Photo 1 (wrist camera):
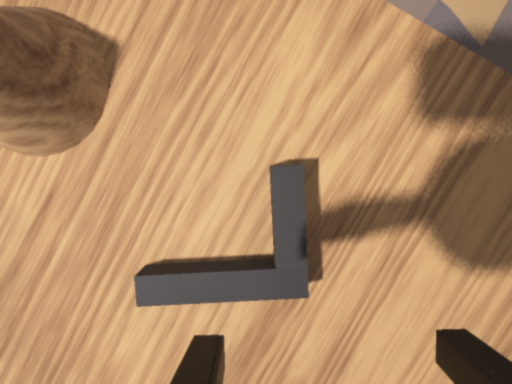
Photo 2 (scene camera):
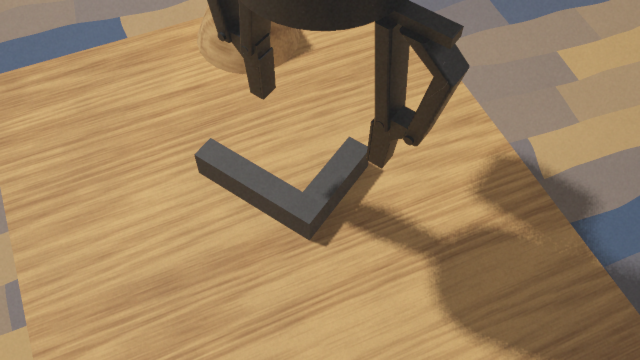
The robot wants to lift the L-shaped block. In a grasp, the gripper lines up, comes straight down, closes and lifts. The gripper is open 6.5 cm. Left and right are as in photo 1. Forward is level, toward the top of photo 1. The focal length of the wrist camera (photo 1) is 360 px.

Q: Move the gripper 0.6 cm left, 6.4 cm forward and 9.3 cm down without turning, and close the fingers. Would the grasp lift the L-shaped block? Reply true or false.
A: false

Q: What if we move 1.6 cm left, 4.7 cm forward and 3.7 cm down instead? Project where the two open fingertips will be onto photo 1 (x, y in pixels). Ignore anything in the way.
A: [192, 190] and [354, 186]

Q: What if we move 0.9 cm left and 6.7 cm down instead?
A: [217, 279] and [349, 275]
